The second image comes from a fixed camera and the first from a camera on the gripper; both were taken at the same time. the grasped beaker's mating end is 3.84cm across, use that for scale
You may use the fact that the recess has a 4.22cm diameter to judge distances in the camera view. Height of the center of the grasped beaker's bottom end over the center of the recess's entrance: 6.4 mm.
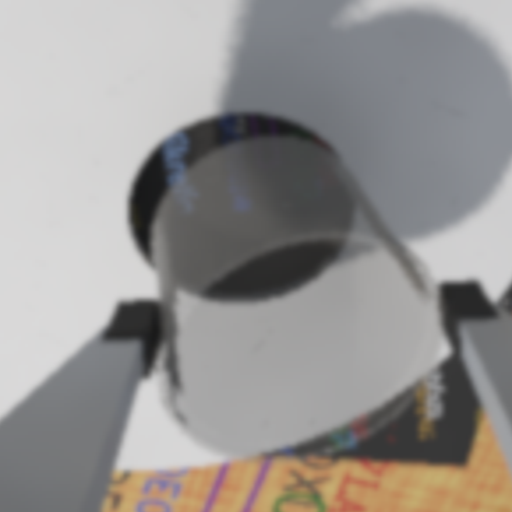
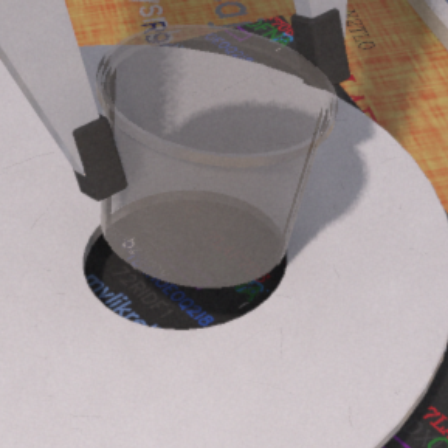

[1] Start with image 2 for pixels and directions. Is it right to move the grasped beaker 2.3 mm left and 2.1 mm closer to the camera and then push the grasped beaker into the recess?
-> No. Swing the grasped beaker's tail end 10 deg left and 3 deg closer to the camera, pivoting on its leading end. Then make that move, and guide it straight in.
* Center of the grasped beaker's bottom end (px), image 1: (260, 228)
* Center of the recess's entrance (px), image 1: (242, 212)
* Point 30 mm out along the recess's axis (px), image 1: (247, 319)
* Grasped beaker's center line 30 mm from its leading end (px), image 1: (302, 343)
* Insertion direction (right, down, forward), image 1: [-0.09, -0.40, 0.91]
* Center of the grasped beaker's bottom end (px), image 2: (194, 225)
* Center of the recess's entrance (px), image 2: (184, 256)
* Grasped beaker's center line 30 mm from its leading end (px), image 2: (216, 97)
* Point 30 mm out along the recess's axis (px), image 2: (178, 137)
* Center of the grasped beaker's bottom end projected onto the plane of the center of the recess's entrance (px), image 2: (195, 248)
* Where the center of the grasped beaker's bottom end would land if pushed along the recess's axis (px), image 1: (259, 208)
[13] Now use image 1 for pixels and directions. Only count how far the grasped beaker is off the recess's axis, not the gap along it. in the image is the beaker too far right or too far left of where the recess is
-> too far right
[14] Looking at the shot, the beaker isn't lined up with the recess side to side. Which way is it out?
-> Right
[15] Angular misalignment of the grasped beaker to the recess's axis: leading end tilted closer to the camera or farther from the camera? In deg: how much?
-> Closer, 2 deg
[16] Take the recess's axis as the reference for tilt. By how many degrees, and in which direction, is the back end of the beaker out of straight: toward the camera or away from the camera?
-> 2°, away from the camera
